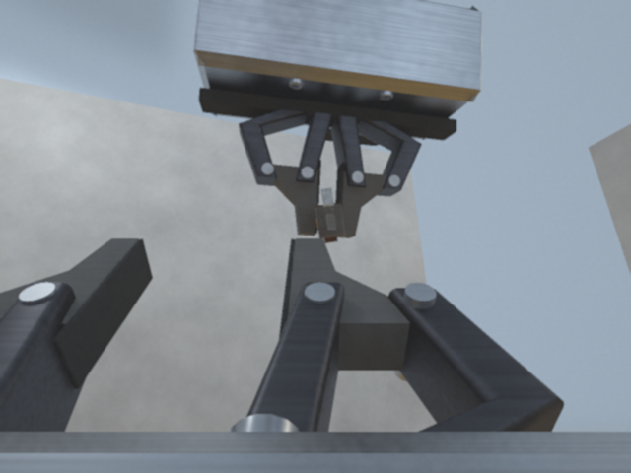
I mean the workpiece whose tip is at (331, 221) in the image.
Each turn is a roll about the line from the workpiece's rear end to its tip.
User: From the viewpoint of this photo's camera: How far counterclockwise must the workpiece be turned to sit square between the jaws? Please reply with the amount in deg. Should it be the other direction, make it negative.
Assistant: -13

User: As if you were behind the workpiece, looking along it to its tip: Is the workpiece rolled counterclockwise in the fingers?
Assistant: no

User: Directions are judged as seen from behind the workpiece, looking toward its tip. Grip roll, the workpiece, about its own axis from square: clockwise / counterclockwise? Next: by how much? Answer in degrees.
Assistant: clockwise, 13°
